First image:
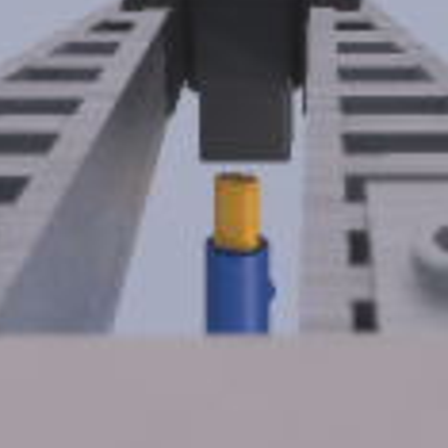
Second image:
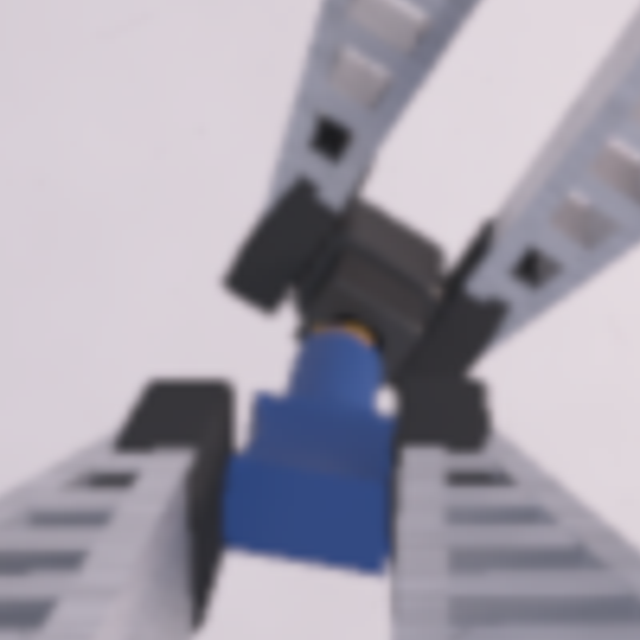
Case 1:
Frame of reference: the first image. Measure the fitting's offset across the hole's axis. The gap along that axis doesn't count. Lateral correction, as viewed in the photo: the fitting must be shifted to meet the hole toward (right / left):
Right
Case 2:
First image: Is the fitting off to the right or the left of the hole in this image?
The left
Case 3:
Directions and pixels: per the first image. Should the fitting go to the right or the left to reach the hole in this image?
The right
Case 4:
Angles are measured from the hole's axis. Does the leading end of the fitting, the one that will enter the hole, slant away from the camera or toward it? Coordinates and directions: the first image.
away
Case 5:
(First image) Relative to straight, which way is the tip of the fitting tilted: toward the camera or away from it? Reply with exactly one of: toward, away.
away
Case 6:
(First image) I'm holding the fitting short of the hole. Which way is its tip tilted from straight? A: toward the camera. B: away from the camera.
B
